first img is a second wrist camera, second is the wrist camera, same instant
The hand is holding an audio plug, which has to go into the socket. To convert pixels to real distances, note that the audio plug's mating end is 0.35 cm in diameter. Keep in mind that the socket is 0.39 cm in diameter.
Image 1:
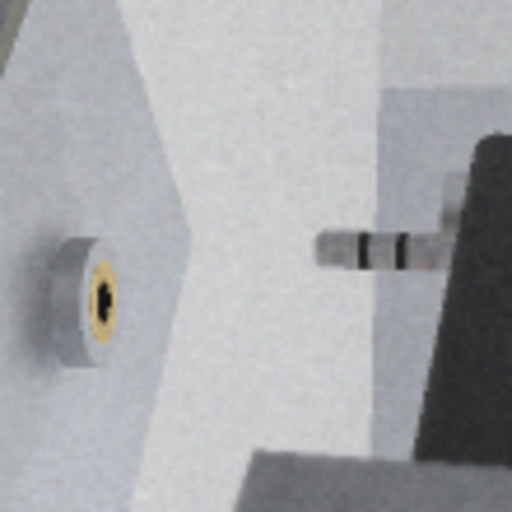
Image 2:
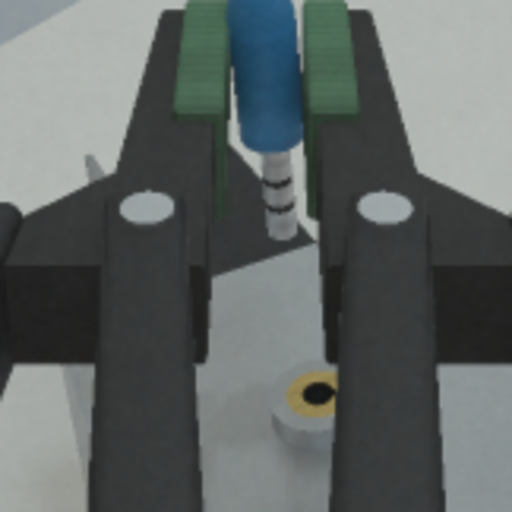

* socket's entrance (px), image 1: (103, 302)
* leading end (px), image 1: (316, 248)
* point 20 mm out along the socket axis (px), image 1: (324, 298)
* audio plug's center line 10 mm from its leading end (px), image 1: (423, 252)
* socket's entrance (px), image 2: (318, 393)
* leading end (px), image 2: (283, 233)
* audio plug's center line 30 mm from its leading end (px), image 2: (260, 10)
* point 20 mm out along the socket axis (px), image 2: (299, 251)
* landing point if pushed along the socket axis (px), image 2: (300, 362)
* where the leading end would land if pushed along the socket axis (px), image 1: (117, 252)
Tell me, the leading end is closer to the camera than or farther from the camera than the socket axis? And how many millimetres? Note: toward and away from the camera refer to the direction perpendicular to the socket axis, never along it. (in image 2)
farther, 5.8 mm
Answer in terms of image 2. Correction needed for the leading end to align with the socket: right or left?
right
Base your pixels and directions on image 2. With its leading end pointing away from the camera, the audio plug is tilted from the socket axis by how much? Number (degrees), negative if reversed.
3
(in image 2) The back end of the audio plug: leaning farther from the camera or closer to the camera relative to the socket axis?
closer
